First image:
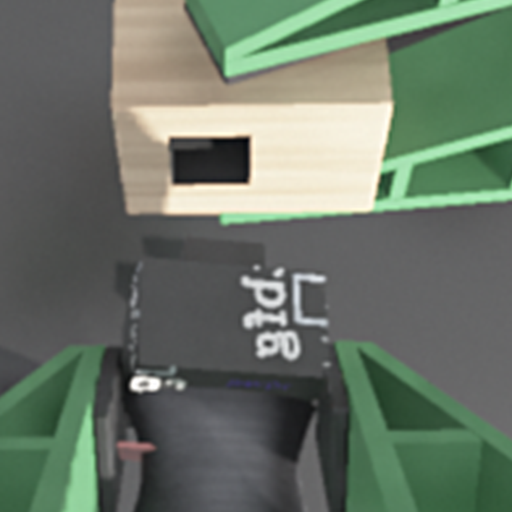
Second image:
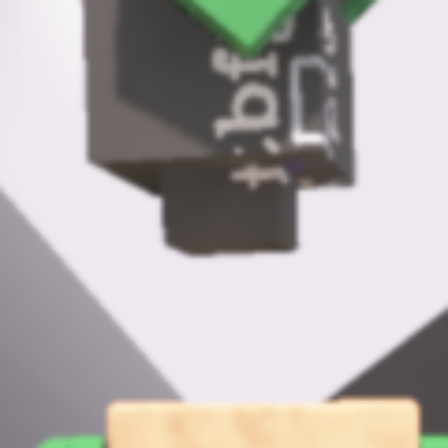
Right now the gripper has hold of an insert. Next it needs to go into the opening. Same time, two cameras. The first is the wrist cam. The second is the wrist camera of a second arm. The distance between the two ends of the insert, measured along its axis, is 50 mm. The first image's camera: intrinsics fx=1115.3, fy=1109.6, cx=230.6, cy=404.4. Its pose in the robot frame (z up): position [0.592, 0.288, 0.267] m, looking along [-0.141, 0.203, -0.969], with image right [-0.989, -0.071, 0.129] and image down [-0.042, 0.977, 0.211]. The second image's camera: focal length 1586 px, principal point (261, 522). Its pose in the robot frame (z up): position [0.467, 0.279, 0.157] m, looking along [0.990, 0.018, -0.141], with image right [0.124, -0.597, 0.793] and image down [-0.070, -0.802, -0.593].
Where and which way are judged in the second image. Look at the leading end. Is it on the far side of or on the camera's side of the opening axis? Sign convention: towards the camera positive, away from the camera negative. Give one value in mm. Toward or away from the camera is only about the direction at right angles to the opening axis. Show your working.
The second image: leading end at (233, 250), opening at (267, 404)
The first image: leading end at (217, 259), opening at (210, 161)
Let g be the gap along the axis, d the offset away from the second image's camera, and s the offset to the right in the second image
s ≈ -2.3 mm
In the second image it looks 10.8 mm out along the axis: 1.0 g - 0.01 d = 10.8
In the first image it looks 0.6 mm across the axis (right is positive): -1.0 d + 0.01 s = 0.6
Solving: g = 10.8 mm, d = -0.6 mm
=> 0.6

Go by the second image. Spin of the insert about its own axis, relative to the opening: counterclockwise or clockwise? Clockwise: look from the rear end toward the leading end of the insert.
Clockwise

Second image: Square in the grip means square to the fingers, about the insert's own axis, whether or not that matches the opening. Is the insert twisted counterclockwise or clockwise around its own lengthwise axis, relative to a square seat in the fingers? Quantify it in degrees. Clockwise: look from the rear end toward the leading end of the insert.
12° clockwise

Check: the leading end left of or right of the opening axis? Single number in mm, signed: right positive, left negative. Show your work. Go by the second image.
Leading end at (233, 250), opening at (267, 404)
Gap along the axis ≈ 10.8 mm
Pushed straight in, it lands at (234, 404)
Its miss has a component of 33.0 px left
Scale that way ≈ 14.18 px/mm
Offset = 33.0 / 14.18 = 2.3 mm
=> -2.3
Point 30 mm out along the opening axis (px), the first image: (214, 418)
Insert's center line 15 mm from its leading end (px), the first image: (219, 390)
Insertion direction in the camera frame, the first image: [-0.02, -0.91, 0.41]
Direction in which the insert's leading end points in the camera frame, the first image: [-0.02, -0.92, 0.39]
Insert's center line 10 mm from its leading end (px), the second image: (228, 104)
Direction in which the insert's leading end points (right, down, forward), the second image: [0.03, 1.00, 0.07]
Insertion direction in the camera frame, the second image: [0.01, 1.00, 0.07]
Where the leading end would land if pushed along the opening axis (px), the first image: (216, 174)
